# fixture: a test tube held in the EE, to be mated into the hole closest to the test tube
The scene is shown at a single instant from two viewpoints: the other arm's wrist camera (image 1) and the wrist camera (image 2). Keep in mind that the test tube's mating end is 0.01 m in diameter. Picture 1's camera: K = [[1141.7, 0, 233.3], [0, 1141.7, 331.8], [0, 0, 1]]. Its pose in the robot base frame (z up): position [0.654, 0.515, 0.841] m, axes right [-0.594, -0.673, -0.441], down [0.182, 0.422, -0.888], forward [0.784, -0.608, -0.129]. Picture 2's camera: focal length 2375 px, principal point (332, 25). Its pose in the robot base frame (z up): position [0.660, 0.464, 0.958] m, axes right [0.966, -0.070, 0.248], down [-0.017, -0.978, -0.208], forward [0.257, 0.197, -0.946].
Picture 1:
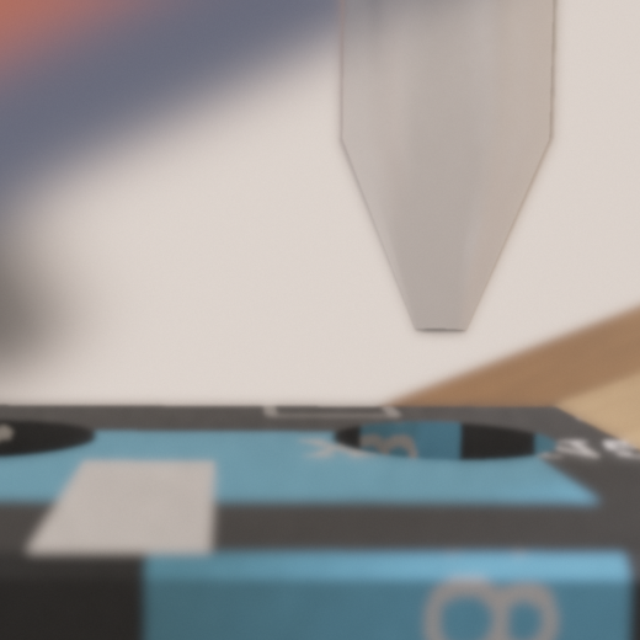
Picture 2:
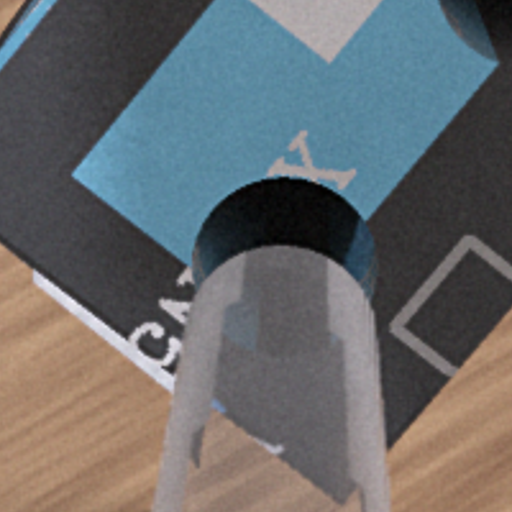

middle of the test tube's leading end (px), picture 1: (440, 331)
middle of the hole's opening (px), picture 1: (442, 439)
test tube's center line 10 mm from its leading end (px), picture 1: (444, 119)
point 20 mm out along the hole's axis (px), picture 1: (451, 16)
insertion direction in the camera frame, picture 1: [0.00, 1.00, 0.08]
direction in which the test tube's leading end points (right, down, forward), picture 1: [0.00, 1.00, 0.08]
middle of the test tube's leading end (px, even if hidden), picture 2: (282, 288)
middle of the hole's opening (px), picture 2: (284, 267)
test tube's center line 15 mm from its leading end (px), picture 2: (278, 377)
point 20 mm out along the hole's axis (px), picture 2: (278, 382)
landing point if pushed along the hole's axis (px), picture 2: (284, 261)
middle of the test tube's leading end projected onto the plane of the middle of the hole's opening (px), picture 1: (438, 440)
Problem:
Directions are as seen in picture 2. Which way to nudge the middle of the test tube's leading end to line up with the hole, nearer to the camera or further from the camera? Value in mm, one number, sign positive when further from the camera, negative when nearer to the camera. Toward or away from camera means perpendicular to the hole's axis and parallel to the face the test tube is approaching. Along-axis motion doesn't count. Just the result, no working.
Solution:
+0.3
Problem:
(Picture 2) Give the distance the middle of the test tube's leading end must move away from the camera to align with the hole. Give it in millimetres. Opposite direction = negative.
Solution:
+0.3
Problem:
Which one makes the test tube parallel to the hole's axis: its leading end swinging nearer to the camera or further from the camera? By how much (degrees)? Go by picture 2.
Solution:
0°
